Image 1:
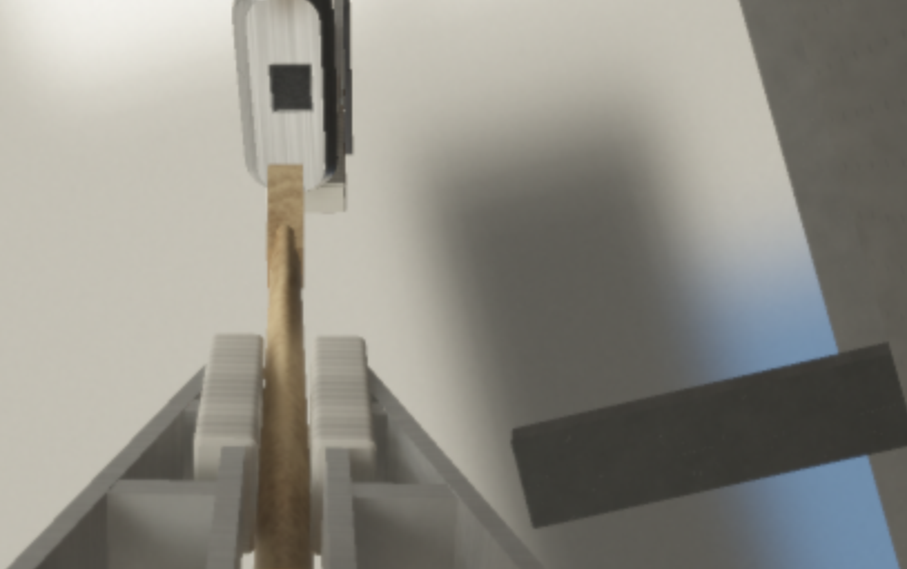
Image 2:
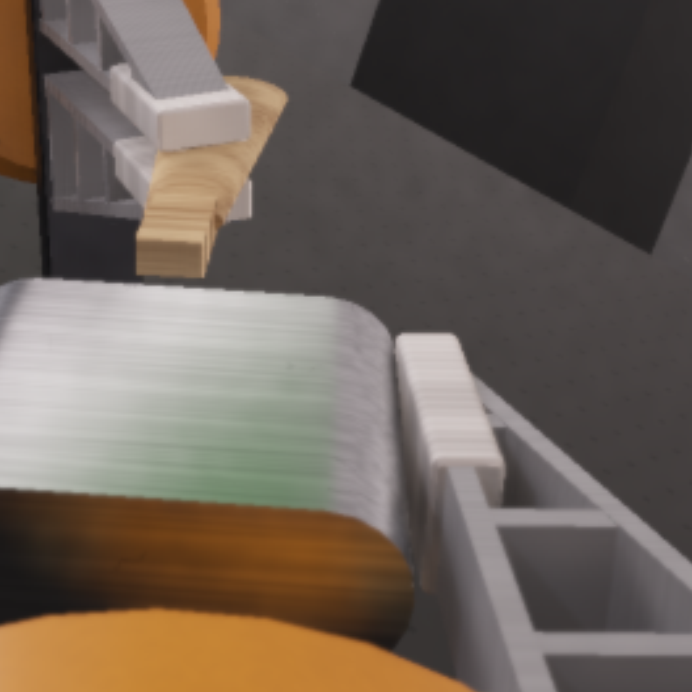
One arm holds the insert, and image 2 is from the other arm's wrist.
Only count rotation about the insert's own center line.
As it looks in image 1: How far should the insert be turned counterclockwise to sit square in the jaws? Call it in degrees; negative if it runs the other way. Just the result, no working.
-2
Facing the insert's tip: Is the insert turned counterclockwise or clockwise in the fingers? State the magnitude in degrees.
2° clockwise
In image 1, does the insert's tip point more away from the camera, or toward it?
Away
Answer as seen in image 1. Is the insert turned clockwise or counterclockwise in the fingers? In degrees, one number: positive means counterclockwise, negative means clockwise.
+2
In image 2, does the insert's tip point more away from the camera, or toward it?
Toward
